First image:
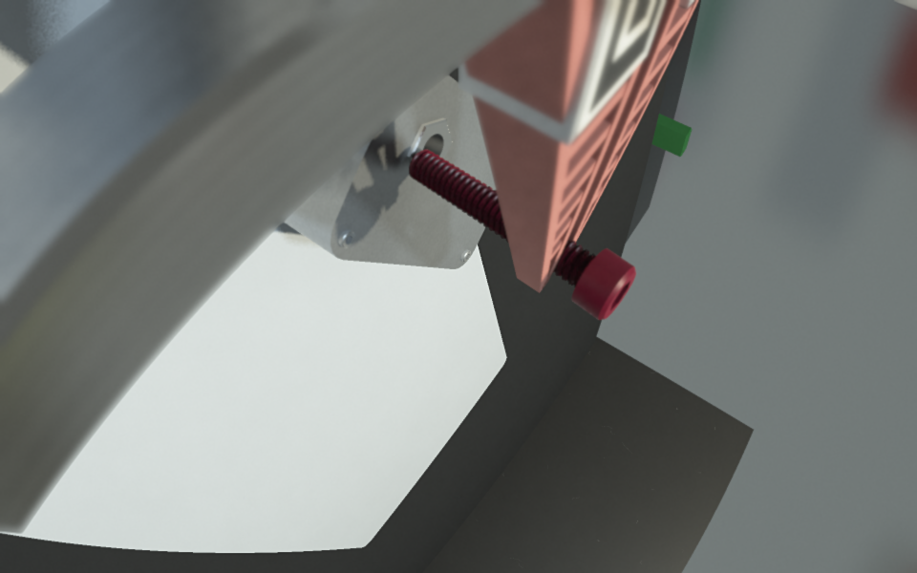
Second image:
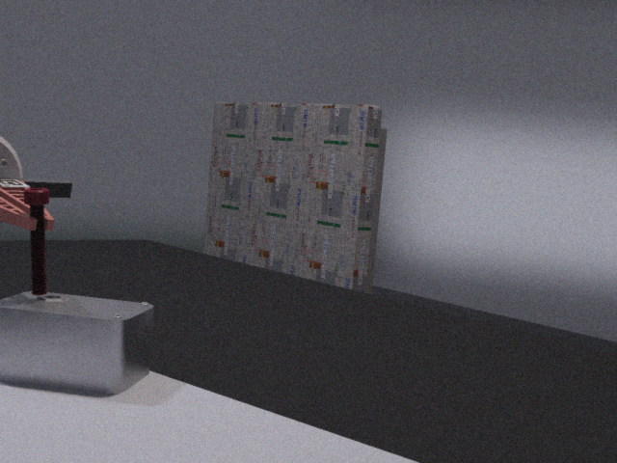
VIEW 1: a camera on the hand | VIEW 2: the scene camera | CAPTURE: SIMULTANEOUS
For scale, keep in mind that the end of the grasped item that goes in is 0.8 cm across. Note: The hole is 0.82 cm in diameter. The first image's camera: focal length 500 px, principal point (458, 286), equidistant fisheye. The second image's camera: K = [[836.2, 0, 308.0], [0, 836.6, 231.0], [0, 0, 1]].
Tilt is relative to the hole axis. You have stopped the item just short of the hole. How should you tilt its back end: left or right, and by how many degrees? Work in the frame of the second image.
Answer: Right, 4.5°

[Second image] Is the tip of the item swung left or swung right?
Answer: It's swung right.

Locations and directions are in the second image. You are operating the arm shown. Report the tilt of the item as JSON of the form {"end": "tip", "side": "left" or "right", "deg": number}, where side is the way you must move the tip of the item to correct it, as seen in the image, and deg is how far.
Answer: {"end": "tip", "side": "left", "deg": 4.5}

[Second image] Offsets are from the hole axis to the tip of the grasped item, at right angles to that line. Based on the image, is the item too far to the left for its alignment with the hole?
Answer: Yes

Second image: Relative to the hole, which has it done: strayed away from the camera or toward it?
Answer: toward

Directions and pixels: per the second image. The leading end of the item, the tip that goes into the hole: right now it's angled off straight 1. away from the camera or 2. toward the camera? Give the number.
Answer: 1

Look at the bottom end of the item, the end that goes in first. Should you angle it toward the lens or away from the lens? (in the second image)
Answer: toward

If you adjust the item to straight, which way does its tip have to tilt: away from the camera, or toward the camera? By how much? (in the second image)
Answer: Toward the camera, 4.1 degrees
